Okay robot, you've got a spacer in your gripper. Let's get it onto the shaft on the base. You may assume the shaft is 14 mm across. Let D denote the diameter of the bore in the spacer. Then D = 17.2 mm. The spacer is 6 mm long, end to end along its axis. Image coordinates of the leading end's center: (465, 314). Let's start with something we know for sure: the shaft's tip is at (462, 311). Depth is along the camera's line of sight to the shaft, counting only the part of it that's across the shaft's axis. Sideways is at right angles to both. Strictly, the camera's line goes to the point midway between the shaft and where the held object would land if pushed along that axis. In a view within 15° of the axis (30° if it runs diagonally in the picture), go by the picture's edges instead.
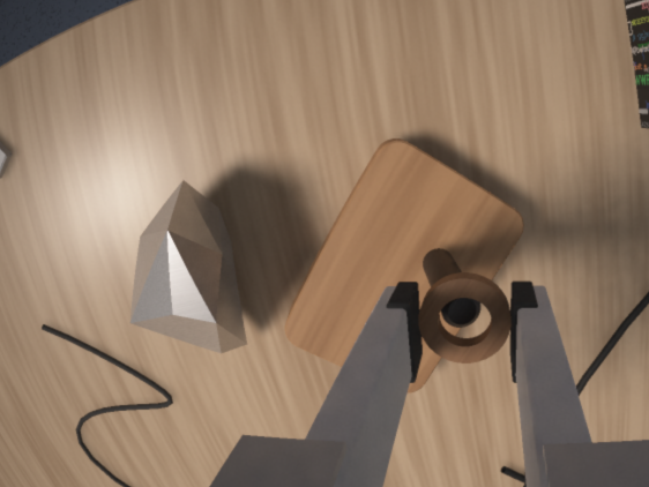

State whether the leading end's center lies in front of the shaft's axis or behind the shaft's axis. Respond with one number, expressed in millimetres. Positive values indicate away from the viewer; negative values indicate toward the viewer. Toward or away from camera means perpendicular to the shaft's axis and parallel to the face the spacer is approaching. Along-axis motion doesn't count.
-0.8
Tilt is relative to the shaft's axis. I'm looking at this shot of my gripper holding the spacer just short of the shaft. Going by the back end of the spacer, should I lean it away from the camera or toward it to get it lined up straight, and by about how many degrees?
Away from the camera, 6.4°
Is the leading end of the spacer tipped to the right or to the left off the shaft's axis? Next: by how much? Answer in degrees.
12.8° right
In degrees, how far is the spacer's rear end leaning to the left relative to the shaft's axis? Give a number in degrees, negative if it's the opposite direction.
12.8
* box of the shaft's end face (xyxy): [448, 298, 476, 324]
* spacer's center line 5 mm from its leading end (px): (464, 320)
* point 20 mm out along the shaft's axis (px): (475, 337)
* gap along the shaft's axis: 4.9 mm
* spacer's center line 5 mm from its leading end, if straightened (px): (468, 320)
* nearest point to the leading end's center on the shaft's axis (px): (465, 317)
